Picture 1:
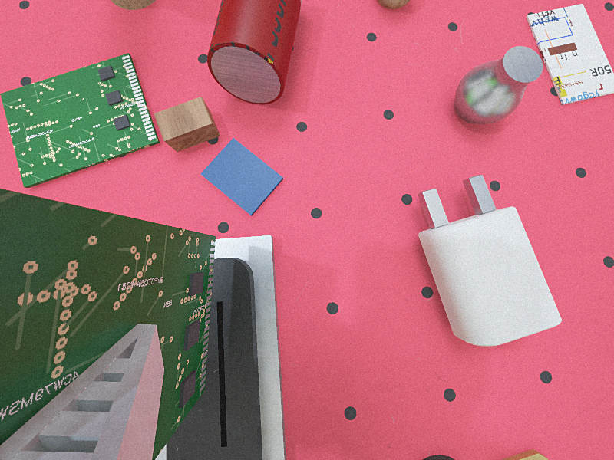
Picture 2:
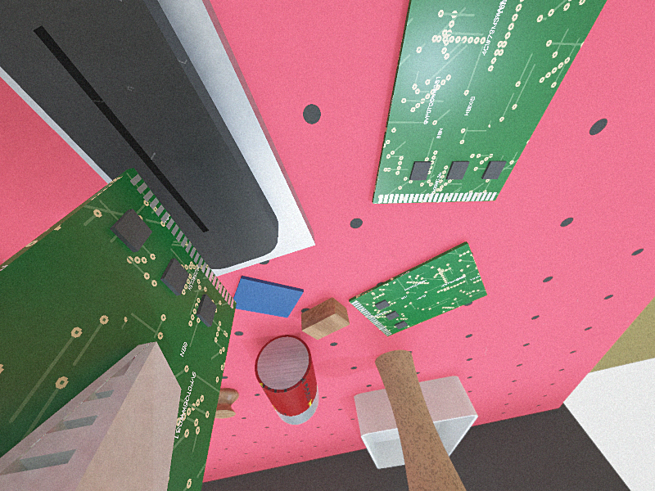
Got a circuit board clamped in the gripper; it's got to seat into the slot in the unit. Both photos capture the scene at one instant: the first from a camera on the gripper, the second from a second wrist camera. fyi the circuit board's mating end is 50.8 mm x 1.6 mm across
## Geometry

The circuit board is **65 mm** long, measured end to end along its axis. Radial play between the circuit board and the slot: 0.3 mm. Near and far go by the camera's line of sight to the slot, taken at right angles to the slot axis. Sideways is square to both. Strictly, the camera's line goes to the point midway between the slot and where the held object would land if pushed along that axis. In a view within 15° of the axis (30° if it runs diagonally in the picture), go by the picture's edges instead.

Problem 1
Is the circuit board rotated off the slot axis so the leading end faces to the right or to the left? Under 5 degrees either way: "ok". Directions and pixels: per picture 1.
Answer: ok

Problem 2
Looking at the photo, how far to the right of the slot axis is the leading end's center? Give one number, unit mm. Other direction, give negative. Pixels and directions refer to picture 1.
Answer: -2.0

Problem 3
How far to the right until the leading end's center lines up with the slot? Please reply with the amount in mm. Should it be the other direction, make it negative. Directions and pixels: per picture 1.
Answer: 2.0

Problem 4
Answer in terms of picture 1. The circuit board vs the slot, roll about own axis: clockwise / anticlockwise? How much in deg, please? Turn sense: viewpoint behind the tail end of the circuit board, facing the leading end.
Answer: Clockwise, 5.9 degrees

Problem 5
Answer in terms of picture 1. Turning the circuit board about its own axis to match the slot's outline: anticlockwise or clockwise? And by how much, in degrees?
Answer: Anticlockwise, 5.9 degrees

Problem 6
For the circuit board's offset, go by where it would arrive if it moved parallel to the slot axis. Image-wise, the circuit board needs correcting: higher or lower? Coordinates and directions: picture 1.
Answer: Lower

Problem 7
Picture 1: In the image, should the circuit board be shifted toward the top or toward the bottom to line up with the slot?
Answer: Toward the bottom
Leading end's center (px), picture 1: (208, 310)
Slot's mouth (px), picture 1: (221, 371)
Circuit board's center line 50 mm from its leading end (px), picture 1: (31, 413)
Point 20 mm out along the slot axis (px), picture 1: (198, 407)
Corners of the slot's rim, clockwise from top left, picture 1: (216, 301), (222, 301), (227, 446), (221, 446)
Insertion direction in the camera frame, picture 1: [-0.01, 0.12, 0.99]
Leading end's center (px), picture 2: (195, 251)
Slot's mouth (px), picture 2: (144, 156)
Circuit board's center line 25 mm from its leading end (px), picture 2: (159, 330)
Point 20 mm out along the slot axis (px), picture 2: (94, 193)
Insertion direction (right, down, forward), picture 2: [-0.09, -0.64, 0.77]
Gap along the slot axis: 10.7 mm
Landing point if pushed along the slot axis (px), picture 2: (205, 229)
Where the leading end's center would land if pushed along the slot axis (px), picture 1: (219, 303)

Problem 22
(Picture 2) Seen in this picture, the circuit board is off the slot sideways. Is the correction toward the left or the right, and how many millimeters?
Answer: Toward the left, 22.7 mm

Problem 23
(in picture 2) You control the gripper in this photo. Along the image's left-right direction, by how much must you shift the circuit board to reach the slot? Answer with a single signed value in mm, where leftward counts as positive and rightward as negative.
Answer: +22.7 mm
